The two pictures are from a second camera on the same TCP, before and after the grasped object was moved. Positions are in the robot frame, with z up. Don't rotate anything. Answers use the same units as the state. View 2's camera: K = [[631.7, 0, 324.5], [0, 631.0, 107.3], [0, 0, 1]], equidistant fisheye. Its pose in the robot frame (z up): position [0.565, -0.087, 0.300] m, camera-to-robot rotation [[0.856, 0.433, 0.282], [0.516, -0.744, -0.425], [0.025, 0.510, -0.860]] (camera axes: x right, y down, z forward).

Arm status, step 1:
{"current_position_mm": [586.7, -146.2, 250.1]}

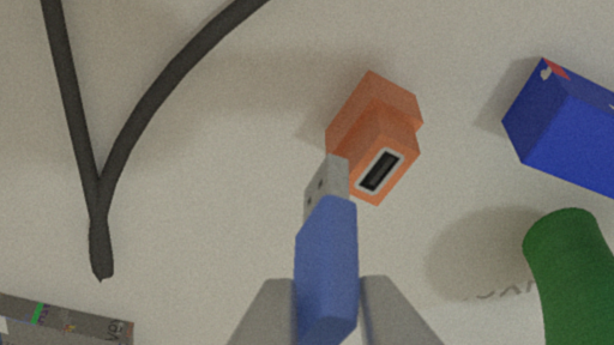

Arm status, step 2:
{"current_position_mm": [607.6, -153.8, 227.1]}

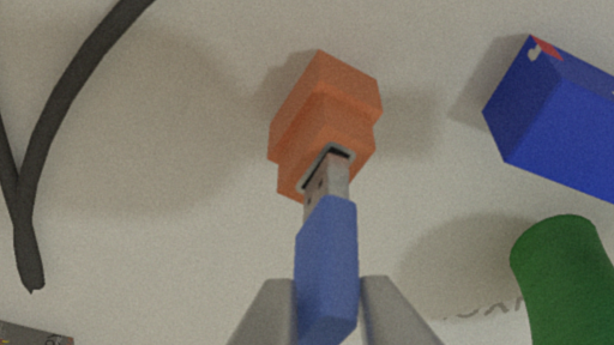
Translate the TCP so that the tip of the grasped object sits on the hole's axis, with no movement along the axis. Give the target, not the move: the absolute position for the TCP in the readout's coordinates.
[607.5, -153.8, 227.1]
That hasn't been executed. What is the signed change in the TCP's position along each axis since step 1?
[20.9, -7.6, -23.0]
